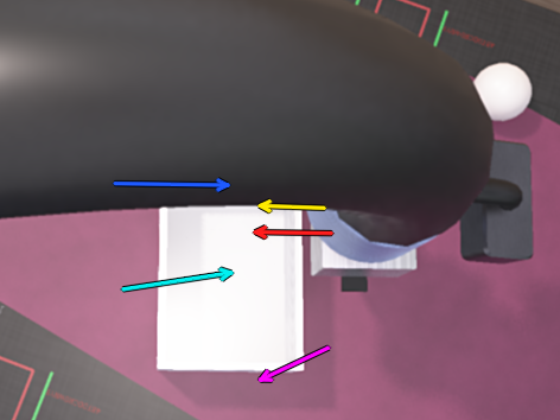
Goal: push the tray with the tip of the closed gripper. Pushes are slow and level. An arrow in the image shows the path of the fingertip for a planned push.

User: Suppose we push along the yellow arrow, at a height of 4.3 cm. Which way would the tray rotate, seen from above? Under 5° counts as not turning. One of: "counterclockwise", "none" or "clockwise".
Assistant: counterclockwise
